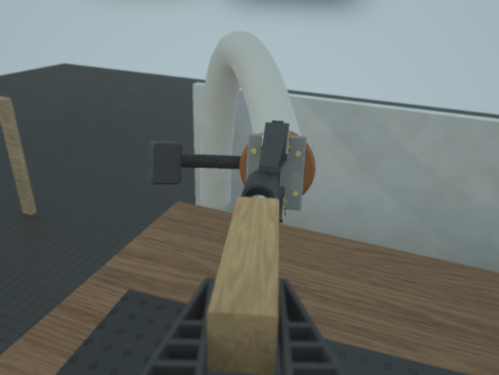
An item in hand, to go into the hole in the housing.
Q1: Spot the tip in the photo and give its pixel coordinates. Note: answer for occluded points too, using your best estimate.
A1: (258, 208)

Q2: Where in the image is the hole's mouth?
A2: (257, 200)

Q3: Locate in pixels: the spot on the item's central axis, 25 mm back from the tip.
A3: (256, 225)

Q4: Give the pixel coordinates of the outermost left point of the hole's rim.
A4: (244, 197)

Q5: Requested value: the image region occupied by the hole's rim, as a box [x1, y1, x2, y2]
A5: [244, 187, 271, 213]

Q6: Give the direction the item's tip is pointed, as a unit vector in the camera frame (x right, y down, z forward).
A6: [0.06, -0.29, 0.96]

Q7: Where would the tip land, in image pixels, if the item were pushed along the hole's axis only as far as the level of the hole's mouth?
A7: (260, 199)

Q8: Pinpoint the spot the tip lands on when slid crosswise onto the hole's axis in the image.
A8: (255, 209)

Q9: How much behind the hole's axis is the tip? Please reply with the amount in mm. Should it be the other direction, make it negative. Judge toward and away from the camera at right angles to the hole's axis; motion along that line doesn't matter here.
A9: -1.3

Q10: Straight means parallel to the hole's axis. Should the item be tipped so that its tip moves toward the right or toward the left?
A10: Its tip should move toward the right.

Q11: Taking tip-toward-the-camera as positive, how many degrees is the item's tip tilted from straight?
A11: -7 degrees

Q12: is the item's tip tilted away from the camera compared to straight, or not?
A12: yes

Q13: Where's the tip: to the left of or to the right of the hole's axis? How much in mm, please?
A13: 1.3 mm right

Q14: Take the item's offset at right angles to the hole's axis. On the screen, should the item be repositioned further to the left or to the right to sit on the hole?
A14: It should be repositioned further to the left.
